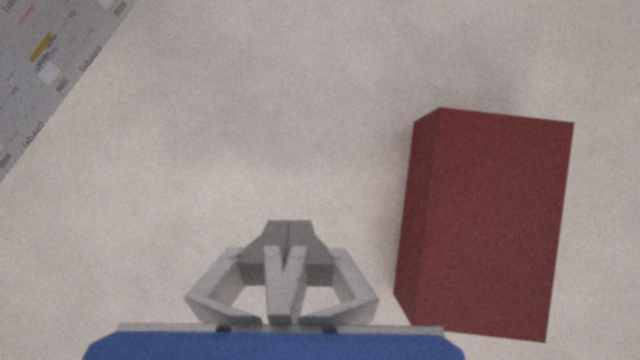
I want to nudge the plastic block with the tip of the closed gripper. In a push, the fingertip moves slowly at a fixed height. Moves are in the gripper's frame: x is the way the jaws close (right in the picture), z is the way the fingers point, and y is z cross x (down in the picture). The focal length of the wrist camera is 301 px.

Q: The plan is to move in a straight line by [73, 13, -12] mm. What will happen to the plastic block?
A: It slides, and turns counterclockwise by about 35° (seen from above).

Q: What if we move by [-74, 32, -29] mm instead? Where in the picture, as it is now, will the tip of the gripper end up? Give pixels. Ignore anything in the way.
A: [133, 323]

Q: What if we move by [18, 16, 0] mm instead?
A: [329, 251]
